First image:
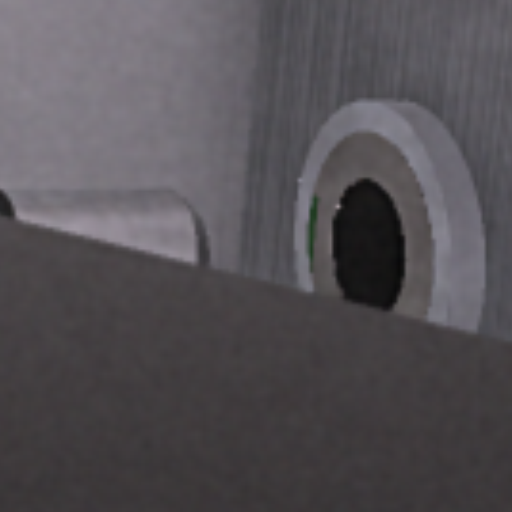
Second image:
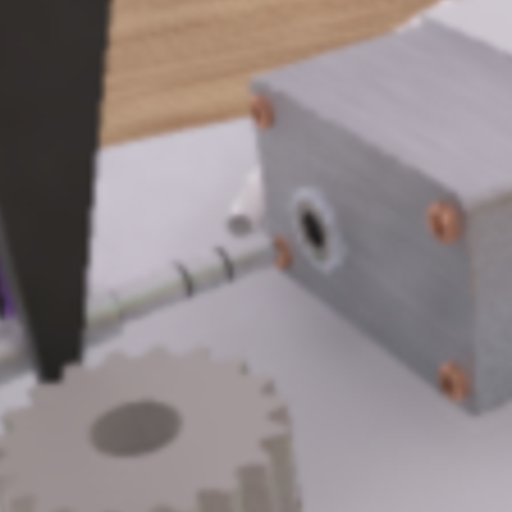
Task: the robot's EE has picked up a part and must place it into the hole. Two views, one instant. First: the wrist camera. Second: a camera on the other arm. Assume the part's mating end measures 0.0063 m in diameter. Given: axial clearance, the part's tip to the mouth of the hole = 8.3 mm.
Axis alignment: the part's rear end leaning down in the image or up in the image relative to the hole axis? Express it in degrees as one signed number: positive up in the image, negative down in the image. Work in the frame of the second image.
0
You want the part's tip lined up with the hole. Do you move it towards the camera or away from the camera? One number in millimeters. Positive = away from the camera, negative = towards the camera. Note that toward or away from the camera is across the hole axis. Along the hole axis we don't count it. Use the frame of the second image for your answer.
0.0
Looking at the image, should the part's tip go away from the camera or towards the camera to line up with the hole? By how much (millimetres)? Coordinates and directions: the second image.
0.0 mm
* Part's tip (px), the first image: (188, 251)
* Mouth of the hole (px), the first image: (368, 249)
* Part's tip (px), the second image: (271, 246)
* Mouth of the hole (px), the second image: (313, 230)
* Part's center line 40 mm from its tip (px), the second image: (53, 331)
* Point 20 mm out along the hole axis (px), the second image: (209, 270)
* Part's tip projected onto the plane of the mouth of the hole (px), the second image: (313, 230)
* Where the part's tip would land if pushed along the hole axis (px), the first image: (368, 249)
